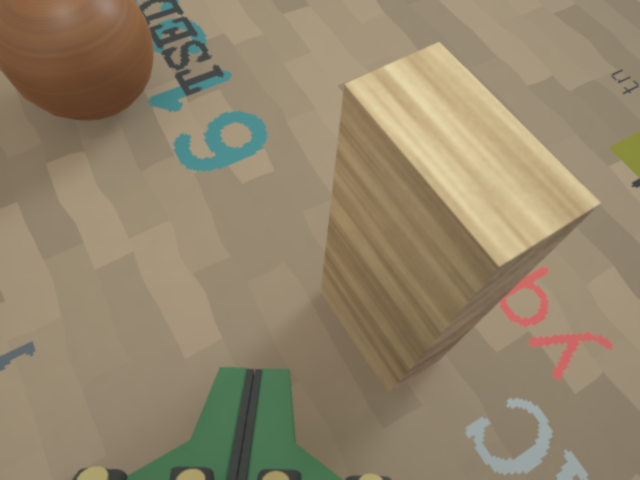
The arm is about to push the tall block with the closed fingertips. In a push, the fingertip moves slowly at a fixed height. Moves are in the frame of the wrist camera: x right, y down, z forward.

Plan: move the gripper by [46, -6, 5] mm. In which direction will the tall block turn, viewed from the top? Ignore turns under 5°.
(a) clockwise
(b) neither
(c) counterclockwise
c
